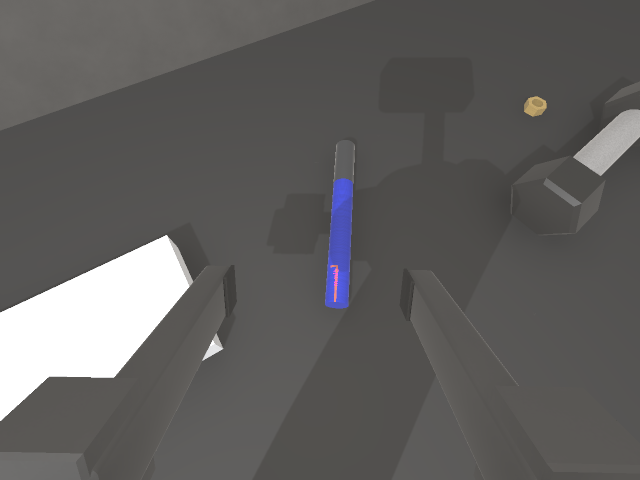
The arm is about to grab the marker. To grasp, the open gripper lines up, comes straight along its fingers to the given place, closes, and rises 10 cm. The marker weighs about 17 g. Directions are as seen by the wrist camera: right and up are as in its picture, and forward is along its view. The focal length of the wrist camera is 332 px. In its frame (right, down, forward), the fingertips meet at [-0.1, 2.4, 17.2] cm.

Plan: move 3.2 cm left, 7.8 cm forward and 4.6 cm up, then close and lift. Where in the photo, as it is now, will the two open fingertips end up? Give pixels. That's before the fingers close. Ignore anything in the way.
[220, 209] and [334, 211]

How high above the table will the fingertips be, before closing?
1.5 cm

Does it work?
No.
